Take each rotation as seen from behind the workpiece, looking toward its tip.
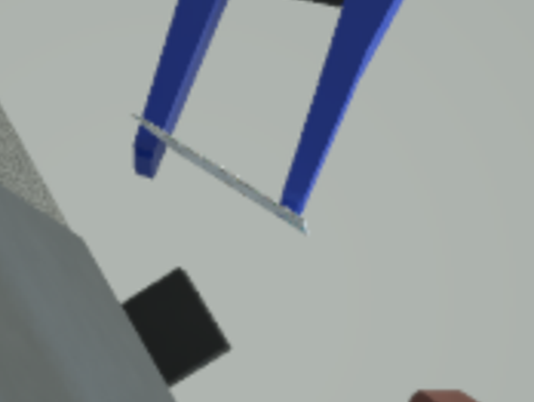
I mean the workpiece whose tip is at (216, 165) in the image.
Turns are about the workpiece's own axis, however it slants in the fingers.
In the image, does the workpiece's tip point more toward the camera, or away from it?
Toward
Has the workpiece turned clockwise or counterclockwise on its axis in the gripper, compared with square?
Counterclockwise
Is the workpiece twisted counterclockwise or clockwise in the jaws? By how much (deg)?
Counterclockwise, 16 degrees
